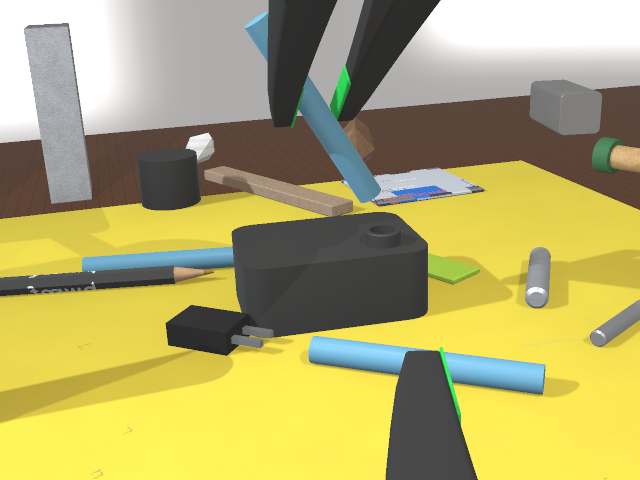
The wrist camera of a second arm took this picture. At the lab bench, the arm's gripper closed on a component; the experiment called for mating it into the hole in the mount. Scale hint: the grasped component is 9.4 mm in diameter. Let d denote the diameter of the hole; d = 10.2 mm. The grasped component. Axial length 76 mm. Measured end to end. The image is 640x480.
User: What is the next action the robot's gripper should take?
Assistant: Swing the component's top 29° right and 11° to the far side, pivoting on its bottom. Shift the component 4.5 mm right and 1.7 mm to the far side. Then push it straight in.
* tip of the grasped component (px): (370, 194)
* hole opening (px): (382, 229)
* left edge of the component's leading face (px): (359, 200)
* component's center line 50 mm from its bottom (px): (298, 84)
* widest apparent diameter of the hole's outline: 26 px
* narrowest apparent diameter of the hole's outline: 8 px
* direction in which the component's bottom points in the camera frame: [0.53, 0.75, 0.41]
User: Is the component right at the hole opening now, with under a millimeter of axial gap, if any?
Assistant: no
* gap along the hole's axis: 14.3 mm
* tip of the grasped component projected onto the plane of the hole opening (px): (371, 231)
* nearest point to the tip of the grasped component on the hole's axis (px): (382, 193)
